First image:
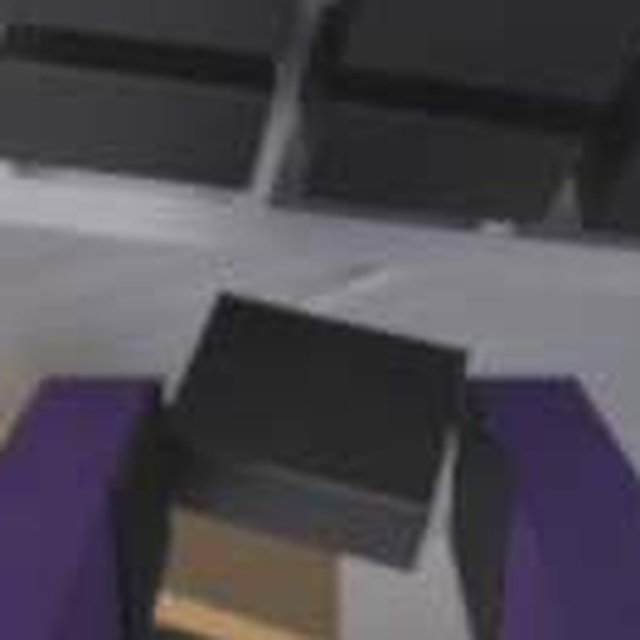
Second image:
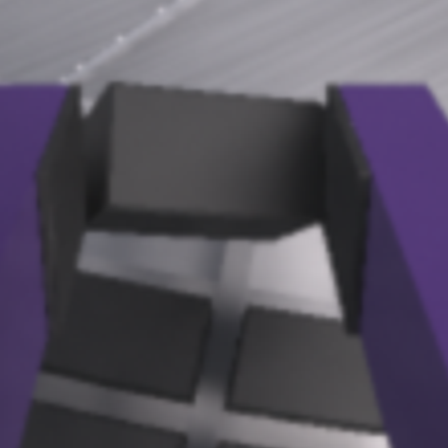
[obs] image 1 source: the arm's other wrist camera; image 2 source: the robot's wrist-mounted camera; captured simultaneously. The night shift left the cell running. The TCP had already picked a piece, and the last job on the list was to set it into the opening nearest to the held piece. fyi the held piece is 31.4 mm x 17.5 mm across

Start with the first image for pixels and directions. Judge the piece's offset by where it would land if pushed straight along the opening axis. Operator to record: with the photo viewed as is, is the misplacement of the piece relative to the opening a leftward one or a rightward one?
Leftward

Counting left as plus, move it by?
-7.0 mm

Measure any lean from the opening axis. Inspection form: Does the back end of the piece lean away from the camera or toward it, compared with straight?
The back end leans 5° toward the camera.

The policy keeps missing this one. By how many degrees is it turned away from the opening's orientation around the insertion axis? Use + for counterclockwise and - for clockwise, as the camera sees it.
11°

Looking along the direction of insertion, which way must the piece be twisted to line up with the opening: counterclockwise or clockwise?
clockwise

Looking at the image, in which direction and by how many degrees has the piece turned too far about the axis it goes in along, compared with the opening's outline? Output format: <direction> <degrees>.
counterclockwise 11

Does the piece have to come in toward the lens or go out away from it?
out

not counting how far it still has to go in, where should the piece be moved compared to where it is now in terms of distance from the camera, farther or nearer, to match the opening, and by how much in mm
farther, 1.7 mm

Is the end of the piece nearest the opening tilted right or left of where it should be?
right

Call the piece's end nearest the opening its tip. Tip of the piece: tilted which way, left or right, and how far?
16° to the right
